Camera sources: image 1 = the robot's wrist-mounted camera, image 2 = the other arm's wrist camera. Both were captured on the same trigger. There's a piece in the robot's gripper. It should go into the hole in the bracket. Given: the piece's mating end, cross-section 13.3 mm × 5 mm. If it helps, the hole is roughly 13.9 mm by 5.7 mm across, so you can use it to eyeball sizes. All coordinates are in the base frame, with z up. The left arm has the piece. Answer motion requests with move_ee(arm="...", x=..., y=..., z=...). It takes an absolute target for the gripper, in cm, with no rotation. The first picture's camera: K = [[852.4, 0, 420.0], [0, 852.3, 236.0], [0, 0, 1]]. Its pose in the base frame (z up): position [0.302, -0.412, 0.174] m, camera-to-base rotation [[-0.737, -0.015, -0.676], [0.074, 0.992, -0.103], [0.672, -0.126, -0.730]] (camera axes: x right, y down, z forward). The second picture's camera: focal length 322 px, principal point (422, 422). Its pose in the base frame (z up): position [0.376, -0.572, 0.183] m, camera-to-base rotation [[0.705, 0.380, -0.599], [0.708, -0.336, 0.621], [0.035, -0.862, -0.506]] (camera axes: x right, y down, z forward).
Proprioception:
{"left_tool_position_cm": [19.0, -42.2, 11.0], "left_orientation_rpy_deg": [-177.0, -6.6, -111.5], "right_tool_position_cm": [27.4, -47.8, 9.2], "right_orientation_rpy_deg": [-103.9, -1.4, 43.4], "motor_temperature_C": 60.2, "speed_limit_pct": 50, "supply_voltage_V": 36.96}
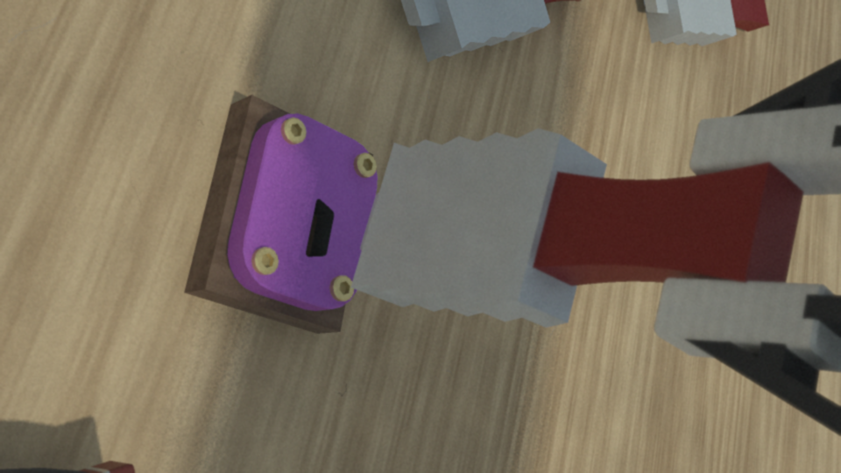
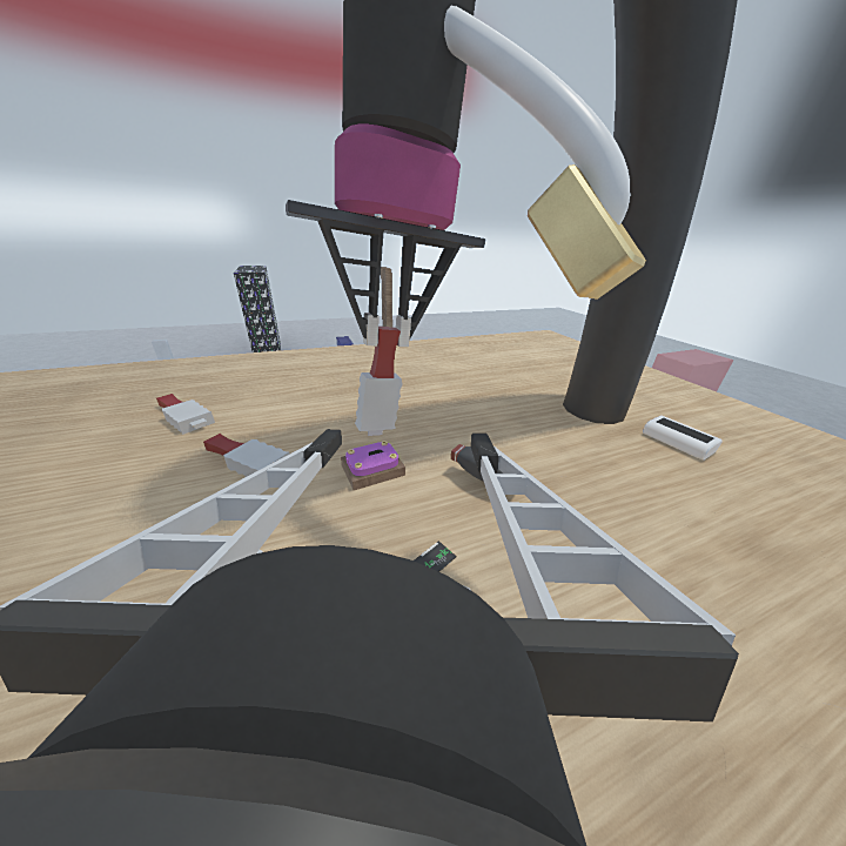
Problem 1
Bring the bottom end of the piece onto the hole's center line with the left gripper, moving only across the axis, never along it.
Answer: move_ee(arm="left", x=19.2, y=-42.3, z=11.0)
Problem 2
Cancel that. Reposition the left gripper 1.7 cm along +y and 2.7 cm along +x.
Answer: move_ee(arm="left", x=21.7, y=-40.5, z=11.0)
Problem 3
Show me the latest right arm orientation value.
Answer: [-103.9, -1.4, 43.4]
